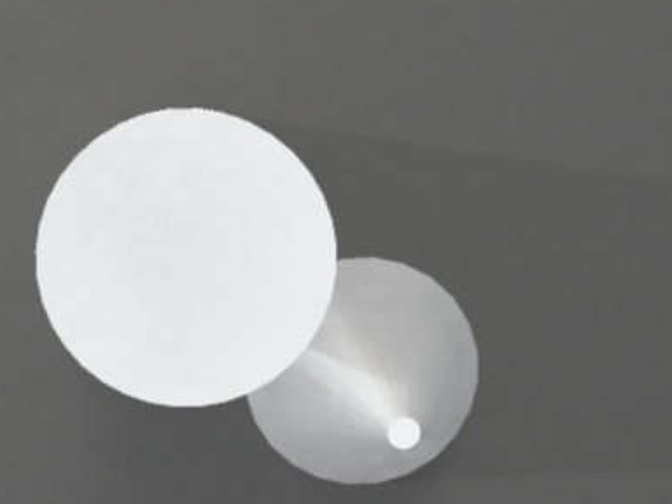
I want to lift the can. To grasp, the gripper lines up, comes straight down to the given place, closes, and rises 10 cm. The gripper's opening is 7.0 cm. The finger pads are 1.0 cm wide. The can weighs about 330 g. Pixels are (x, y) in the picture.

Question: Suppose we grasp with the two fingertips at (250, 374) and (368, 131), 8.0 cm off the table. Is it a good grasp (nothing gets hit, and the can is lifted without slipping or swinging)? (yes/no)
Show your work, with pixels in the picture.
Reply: Way in: a finger hits the can at (216, 402).
Answer: no
